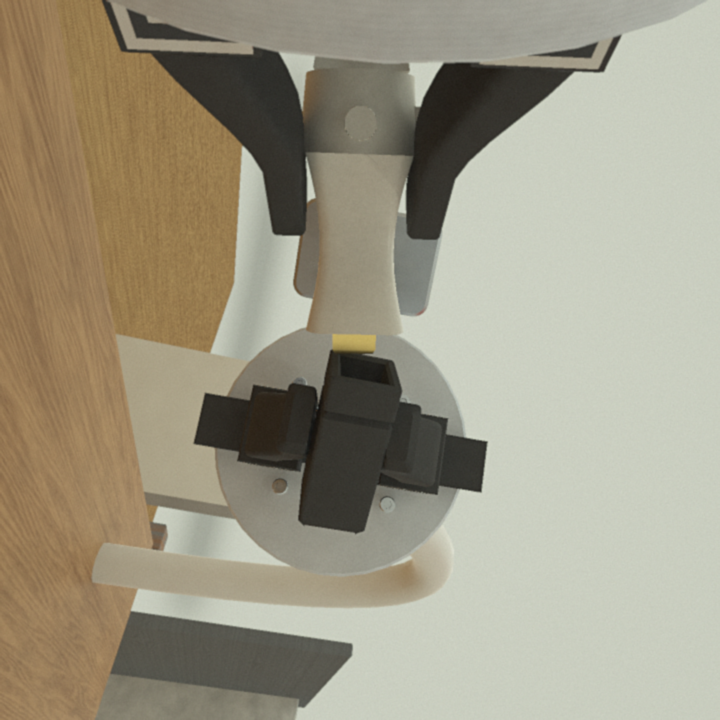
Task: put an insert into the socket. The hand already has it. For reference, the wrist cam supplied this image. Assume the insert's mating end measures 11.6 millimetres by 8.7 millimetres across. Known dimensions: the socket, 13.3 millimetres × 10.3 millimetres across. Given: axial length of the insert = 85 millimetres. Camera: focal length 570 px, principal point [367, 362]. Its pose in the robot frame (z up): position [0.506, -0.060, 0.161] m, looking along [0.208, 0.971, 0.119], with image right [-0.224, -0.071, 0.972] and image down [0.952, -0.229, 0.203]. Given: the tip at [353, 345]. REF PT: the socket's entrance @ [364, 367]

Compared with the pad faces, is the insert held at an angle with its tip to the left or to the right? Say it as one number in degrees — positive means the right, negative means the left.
0

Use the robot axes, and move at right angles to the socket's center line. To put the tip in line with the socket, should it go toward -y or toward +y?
-y

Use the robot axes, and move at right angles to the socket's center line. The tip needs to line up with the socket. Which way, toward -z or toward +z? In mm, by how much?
3 mm +z

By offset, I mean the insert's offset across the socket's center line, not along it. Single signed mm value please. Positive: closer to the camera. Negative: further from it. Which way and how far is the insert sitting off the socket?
-2

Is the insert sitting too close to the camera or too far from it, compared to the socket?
Too far

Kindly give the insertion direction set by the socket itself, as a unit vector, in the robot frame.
[0.99, 0.12, 0.01]

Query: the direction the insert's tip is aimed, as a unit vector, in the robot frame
[0.97, 0.12, 0.20]

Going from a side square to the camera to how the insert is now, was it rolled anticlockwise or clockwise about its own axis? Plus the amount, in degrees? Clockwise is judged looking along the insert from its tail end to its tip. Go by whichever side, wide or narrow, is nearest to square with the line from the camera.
1° anticlockwise

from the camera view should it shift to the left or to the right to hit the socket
to the right

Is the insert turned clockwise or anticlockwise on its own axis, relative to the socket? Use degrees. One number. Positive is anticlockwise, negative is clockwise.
-1

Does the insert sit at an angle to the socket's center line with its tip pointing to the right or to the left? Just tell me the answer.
Right

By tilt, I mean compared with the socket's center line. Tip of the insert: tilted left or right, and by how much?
Right by 11°

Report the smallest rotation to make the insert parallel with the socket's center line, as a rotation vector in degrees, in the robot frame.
[-1, 11, 0]
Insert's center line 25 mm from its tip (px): [356, 225]
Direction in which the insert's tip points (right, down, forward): [-0.03, 0.94, 0.34]
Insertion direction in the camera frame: [-0.22, 0.92, 0.33]
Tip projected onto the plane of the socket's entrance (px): [349, 361]
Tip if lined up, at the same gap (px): [368, 351]
